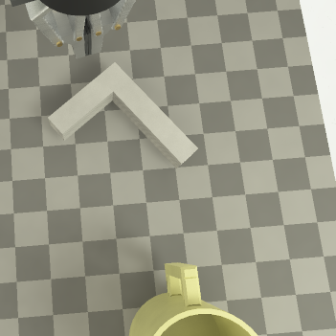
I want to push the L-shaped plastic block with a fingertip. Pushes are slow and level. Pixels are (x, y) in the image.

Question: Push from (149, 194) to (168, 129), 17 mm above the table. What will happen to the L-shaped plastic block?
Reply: It slides, and turns counterclockwise by about 25° (seen from above).
